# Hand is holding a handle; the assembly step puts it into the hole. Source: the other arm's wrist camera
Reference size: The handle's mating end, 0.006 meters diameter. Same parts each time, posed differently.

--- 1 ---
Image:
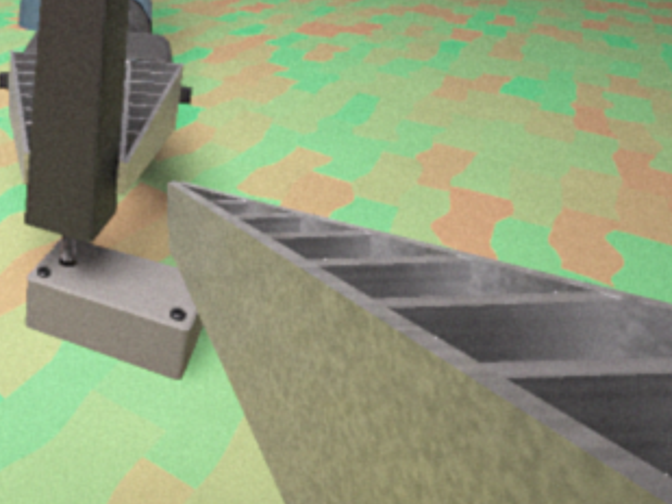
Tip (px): [68, 257]
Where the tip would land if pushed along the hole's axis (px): [68, 262]
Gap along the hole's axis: 0.2 cm

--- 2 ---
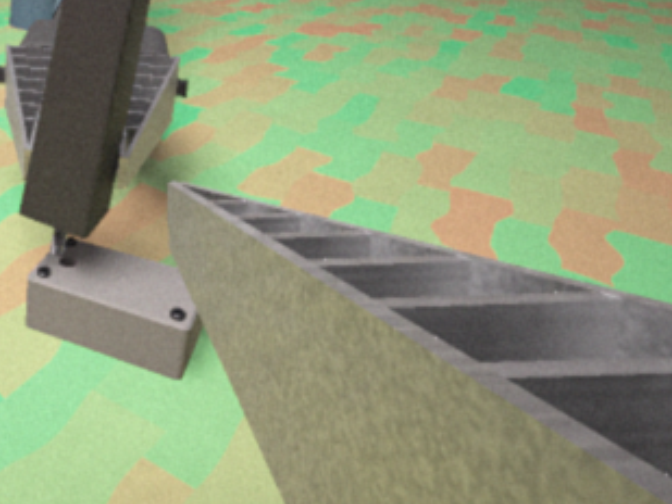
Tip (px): [56, 251]
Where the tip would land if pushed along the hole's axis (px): [56, 258]
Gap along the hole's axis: 0.4 cm
